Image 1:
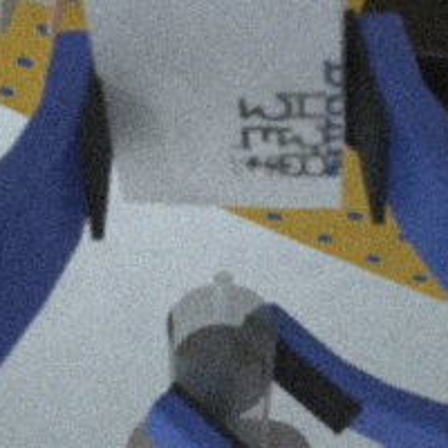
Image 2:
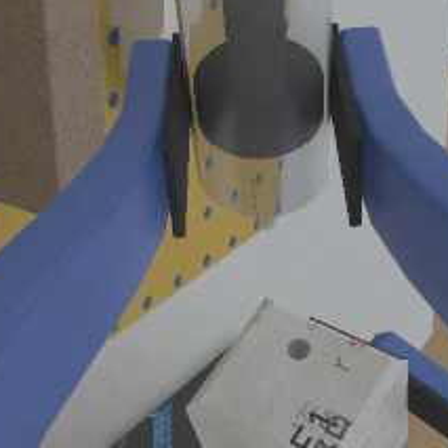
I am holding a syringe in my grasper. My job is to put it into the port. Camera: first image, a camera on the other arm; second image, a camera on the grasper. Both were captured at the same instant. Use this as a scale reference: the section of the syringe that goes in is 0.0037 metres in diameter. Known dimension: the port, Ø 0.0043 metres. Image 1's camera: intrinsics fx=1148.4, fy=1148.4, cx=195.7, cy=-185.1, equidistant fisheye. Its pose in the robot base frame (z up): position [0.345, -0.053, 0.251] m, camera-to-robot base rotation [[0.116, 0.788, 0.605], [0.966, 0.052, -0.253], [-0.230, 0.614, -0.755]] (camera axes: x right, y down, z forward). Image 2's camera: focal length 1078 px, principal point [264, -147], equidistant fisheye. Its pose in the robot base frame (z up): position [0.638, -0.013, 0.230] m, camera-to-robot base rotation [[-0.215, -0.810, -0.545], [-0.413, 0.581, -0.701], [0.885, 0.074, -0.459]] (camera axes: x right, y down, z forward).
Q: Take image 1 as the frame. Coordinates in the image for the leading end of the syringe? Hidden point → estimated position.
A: [222, 278]
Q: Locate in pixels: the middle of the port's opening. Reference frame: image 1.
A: [202, 115]
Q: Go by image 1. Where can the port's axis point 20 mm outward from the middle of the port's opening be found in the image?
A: [213, 208]
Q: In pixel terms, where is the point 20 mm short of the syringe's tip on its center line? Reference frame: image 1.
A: [221, 346]
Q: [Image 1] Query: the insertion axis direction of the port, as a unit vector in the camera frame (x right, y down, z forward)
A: [-0.09, -0.86, -0.51]
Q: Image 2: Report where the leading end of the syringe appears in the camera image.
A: [267, 222]
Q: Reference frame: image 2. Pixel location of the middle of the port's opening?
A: [298, 349]
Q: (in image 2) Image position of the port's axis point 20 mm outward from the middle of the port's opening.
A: [288, 295]
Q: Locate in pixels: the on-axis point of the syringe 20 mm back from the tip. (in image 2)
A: [261, 135]
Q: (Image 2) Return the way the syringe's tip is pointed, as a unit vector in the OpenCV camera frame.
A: [0.04, 0.83, 0.56]
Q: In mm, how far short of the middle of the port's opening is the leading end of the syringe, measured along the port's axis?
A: 40.5 mm
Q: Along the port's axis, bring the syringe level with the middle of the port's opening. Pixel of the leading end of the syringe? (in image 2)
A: [291, 343]
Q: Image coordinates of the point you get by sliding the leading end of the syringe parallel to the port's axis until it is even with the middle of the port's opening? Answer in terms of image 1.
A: [201, 106]
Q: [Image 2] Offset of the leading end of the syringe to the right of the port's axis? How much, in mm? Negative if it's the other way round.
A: -1.1
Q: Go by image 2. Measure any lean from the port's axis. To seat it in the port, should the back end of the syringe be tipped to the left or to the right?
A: left
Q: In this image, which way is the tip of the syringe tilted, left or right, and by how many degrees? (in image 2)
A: Left, 4 degrees
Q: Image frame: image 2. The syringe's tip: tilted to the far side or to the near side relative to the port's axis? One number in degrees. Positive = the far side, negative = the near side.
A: -2
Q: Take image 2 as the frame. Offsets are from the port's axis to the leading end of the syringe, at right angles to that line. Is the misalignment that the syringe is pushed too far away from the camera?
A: Yes
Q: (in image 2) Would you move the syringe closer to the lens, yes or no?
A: Yes
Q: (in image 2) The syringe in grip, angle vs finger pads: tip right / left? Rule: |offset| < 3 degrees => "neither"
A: neither
